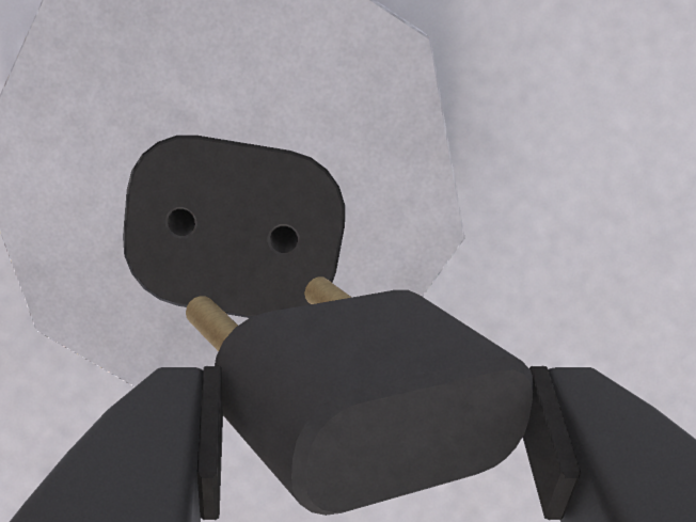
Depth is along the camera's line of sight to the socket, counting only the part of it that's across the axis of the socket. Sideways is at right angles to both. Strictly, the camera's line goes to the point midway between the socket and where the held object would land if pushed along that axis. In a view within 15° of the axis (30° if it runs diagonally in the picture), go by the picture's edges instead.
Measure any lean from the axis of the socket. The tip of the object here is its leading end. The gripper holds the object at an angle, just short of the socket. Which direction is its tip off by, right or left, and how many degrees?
Left, 32 degrees
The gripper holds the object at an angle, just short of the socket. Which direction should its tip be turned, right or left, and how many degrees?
Right, 32 degrees
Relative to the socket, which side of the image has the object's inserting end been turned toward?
Left
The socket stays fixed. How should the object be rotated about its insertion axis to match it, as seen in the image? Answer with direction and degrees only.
clockwise 7 degrees
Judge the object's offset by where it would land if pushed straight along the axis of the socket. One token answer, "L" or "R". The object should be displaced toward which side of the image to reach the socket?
L
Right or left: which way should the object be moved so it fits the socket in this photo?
left
